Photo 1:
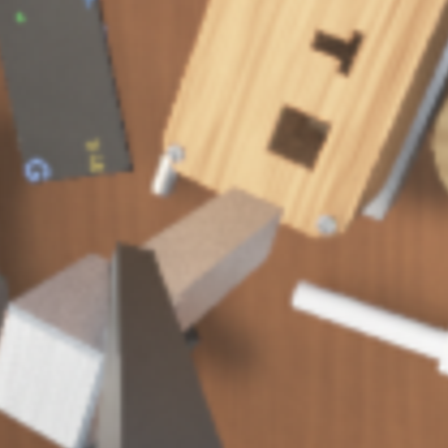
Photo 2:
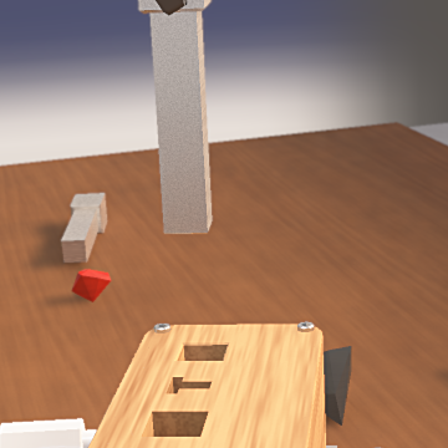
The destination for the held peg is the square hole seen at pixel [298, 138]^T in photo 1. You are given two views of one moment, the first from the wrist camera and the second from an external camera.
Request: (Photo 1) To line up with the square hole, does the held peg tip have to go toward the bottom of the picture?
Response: No
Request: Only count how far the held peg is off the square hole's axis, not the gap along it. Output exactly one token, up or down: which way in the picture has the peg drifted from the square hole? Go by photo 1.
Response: down
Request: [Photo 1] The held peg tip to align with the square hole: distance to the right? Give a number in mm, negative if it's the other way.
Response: 0.4
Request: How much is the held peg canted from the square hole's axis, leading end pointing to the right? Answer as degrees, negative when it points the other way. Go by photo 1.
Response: 1
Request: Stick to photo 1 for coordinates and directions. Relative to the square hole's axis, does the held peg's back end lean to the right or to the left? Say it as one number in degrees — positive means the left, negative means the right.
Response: 1
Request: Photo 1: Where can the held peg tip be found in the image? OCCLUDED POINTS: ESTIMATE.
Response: [250, 221]
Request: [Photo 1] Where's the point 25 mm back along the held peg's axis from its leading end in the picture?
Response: [211, 251]
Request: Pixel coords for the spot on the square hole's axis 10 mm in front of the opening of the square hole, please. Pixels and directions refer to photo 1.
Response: [287, 145]
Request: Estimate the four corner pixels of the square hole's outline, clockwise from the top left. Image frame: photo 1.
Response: [284, 104], [332, 125], [313, 172], [266, 150]
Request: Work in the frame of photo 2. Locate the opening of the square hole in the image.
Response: [202, 351]
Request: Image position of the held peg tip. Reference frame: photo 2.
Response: [188, 228]
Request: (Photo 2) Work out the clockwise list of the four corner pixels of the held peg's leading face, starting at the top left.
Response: [169, 222], [212, 221], [207, 233], [164, 234]
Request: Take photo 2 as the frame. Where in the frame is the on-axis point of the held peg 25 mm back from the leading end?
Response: [183, 148]
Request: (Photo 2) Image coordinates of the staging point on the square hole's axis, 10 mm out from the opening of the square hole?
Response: [200, 321]
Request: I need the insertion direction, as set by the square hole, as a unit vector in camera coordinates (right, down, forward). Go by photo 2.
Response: [0.06, 0.94, 0.33]
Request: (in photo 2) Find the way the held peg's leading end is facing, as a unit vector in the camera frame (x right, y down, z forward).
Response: [0.05, 0.95, 0.32]
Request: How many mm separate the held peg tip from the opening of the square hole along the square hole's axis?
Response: 36.2 mm
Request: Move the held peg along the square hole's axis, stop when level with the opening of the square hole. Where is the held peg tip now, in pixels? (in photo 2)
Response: [195, 336]
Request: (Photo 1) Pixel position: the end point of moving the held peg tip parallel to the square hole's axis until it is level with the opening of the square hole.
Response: [294, 186]
